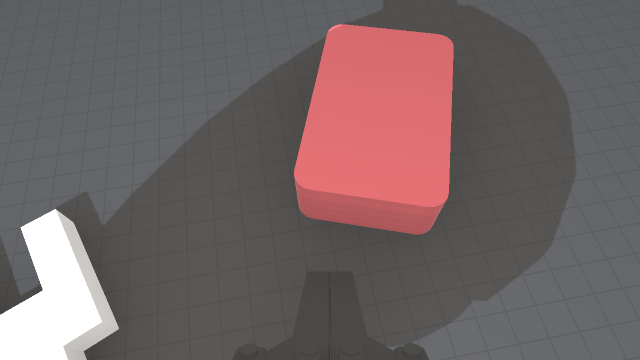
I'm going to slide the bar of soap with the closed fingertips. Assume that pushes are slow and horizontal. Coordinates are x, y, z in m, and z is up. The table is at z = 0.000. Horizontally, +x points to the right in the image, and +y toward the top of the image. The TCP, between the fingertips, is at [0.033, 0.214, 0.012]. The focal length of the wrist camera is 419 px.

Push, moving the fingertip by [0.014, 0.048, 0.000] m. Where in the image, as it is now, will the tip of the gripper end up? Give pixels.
[361, 181]

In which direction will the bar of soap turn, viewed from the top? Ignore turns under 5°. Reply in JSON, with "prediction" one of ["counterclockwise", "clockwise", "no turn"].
{"prediction": "no turn"}
